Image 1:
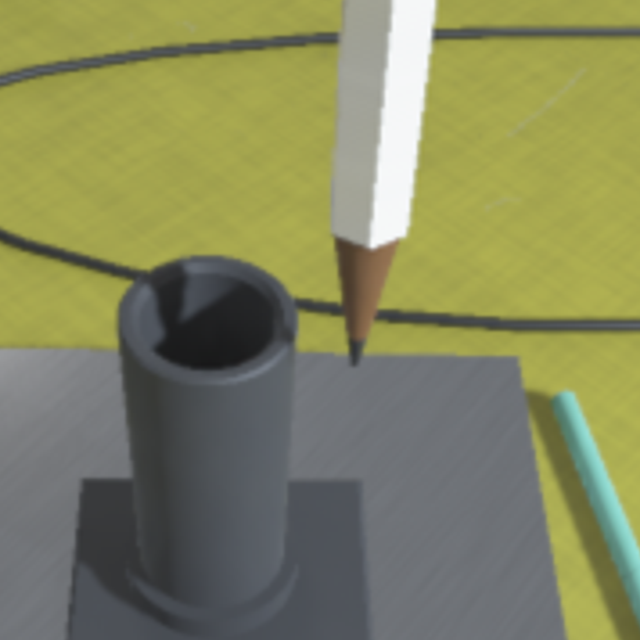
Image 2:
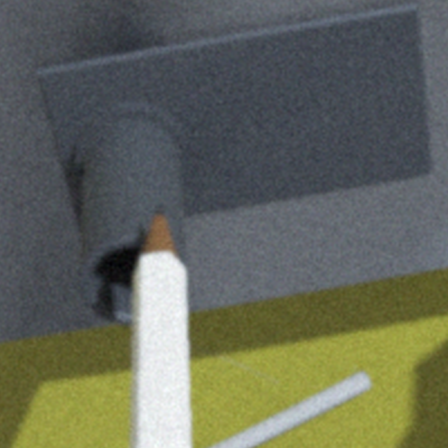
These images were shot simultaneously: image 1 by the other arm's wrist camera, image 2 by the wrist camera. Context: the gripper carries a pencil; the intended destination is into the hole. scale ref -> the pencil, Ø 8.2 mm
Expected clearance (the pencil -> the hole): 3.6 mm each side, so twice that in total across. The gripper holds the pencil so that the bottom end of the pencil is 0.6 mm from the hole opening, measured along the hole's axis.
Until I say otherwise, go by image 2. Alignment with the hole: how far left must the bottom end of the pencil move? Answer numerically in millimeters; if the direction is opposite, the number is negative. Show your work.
Leading end at (159, 206), hole at (133, 283)
Gap along the axis ≈ 0.6 mm
Pushed straight in, it lands at (159, 204)
Its miss has a component of 27.6 px right
Scale that way ≈ 5.58 px/mm
Offset = 27.6 / 5.58 = 4.9 mm
Final answer: 4.9
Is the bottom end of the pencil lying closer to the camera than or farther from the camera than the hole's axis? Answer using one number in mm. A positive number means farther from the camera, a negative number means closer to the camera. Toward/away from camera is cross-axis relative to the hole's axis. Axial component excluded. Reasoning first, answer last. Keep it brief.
Image 2: leading end at (159, 206), hole at (133, 283)
Image 1: leading end at (354, 364), hole at (207, 315)
Let g be the gap along the axis, d the offset away from image 2's camera, and s the offset to the right in image 2
s ≈ 4.9 mm
In image 2 it looks -13.5 mm out along the axis: 0.59 g + 0.81 d - 0.02 s = -13.5
In image 1 it looks 15.7 mm across the axis (right is positive): -0.98 d - 0.2 s = 15.7
Solving: g = 0.7 mm, d = -17.0 mm
Final answer: -17.0
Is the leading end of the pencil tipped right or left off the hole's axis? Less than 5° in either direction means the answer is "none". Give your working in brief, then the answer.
Leading end at (159, 206)
50 mm back along its center line: (159, 401)
If it were straight, that would be at (167, 396)
The difference has a component of 8.4 px left
At about 7.15 px/mm, that's 8.4 / 7.15 = 1.2 mm
Its rear end leans asin(1.2 / 50) = 1° that way, so its leading end points right
Final answer: none
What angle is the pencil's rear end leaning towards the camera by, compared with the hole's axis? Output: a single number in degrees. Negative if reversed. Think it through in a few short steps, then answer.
If it were straight, the pencil would be seen about 32° from end-on
It's seen about 33° from end-on
Its rear end leans 33 - 32 = 1° farther from the camera, so its leading end points closer to the camera
Final answer: -1
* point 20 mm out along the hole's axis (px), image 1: (204, 167)
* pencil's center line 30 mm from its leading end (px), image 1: (376, 123)
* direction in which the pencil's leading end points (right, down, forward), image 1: [-0.03, 0.59, 0.80]
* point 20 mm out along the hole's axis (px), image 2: (134, 352)
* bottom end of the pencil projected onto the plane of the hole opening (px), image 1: (354, 368)
